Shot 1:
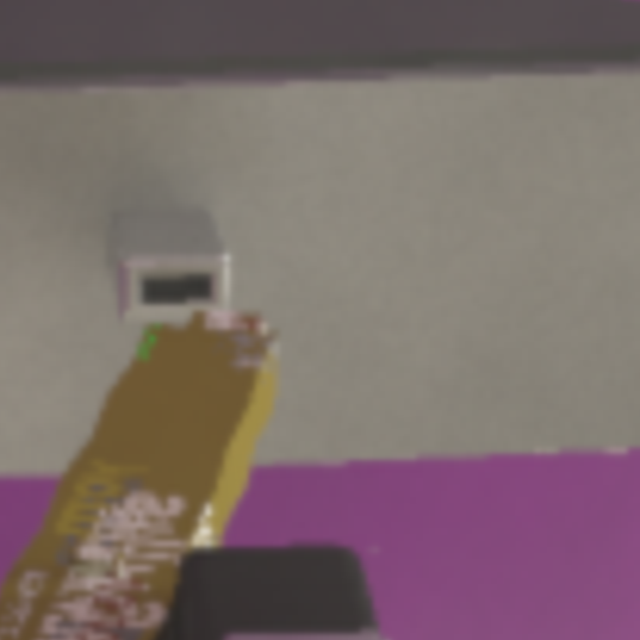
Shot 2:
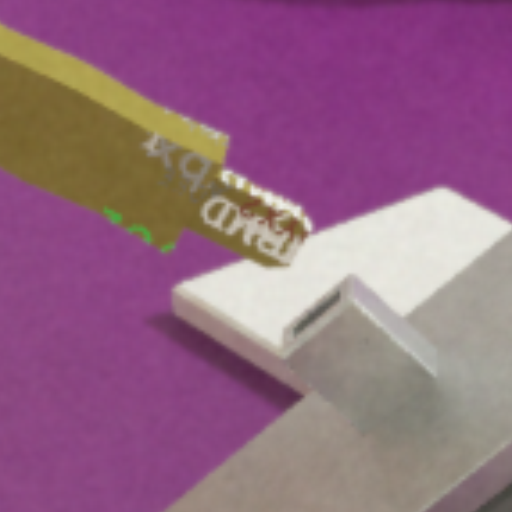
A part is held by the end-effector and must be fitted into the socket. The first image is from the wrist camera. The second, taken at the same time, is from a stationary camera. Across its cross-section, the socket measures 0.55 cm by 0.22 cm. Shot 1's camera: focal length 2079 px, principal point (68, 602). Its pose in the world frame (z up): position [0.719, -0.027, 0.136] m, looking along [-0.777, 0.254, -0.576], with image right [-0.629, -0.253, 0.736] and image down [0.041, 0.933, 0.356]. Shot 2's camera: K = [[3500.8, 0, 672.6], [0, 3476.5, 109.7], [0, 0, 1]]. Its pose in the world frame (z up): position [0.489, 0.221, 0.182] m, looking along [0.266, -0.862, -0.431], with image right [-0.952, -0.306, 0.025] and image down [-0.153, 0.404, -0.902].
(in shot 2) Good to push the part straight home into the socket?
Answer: Not yet. Swing the part's rear end 15.4 degrees toward the top of the picture and 10.1 degrees to the near side, pivoting on its tip. Move the part 3 mm toward the bottom of the picture and 1 mm to the far side. Then slide it straight in.
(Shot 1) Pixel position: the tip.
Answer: (231, 320)
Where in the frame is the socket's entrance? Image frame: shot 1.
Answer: (175, 290)
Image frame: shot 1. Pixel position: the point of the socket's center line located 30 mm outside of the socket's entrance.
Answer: (236, 478)
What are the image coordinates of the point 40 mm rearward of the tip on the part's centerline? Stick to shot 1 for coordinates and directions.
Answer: (120, 561)
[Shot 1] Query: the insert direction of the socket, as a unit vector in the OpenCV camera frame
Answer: [-0.09, -0.53, 0.85]
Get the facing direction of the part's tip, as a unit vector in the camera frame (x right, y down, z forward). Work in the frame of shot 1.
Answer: [0.23, -0.46, 0.86]
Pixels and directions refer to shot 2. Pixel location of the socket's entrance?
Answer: (314, 313)
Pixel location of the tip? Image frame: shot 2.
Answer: (299, 246)
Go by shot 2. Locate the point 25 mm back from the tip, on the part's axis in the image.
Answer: (23, 105)
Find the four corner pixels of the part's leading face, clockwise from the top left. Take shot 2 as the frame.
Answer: (311, 224), (310, 232), (287, 269), (289, 261)
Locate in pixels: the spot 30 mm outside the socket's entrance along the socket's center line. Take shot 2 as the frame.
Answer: (52, 73)
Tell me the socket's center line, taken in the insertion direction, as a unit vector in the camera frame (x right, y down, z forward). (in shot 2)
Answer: [0.65, 0.66, 0.37]
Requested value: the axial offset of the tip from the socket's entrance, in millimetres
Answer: 5 mm
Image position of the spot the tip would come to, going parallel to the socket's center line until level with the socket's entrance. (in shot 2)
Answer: (345, 289)
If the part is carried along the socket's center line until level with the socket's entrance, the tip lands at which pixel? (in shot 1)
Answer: (220, 291)
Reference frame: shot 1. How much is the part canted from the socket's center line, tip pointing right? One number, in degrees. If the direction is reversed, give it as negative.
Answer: 15.7
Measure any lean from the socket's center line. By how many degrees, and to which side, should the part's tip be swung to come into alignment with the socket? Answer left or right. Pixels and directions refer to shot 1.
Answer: 15.7 degrees, left
